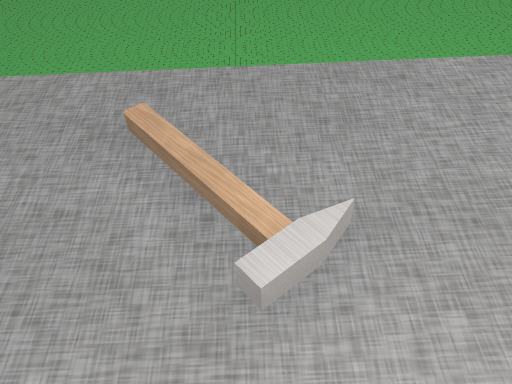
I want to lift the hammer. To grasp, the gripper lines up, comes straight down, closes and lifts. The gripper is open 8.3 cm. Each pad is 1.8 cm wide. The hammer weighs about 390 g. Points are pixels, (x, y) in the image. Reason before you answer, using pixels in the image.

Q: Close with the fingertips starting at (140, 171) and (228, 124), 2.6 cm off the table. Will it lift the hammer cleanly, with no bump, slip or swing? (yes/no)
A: Way in: clear.
Between the pads: nothing. They close 0.7 cm short of it.
Answer: no
